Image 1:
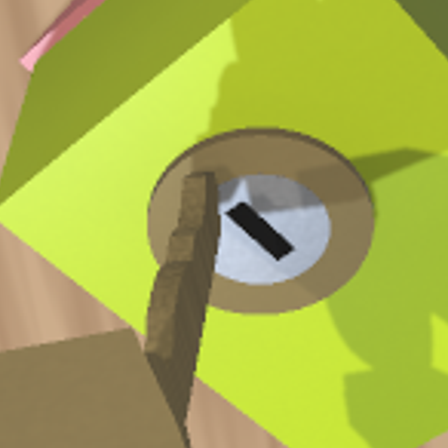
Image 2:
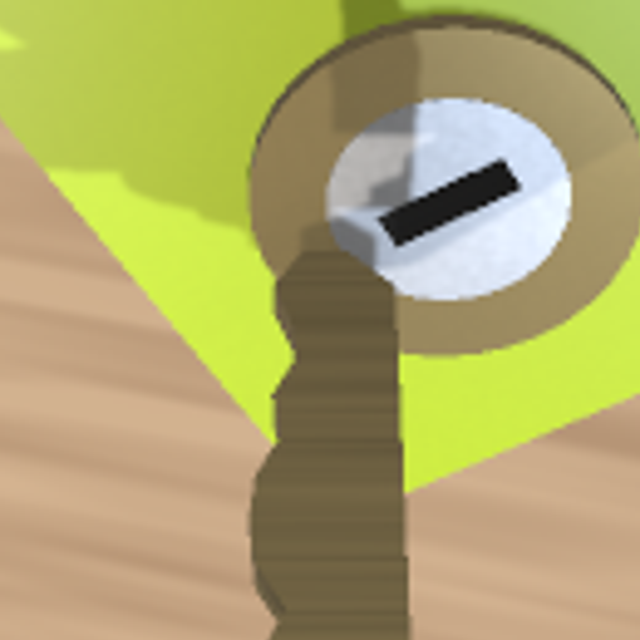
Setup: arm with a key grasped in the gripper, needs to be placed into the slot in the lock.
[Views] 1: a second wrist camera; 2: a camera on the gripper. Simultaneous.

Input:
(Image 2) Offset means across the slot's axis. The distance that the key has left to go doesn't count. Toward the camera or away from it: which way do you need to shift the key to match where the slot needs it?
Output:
Toward

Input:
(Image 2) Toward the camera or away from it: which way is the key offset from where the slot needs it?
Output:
Away

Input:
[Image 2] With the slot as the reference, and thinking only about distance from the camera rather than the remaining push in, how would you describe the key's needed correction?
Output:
Closer to the camera

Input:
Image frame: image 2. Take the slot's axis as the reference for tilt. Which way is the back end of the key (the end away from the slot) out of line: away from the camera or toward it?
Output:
Away from the camera

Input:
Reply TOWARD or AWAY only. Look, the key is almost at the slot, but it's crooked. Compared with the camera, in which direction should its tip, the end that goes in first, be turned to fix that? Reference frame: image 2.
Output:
AWAY

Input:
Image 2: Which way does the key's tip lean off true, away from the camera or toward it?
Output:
Toward

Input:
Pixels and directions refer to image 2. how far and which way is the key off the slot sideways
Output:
7 mm left

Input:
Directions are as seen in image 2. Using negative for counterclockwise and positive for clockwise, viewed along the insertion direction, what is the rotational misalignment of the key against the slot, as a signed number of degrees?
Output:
+31°

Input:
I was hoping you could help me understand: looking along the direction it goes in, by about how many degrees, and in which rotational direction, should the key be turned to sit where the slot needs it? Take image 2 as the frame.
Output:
31° counterclockwise

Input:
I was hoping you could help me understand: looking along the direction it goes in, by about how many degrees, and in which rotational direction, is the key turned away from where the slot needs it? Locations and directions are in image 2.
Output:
31° clockwise
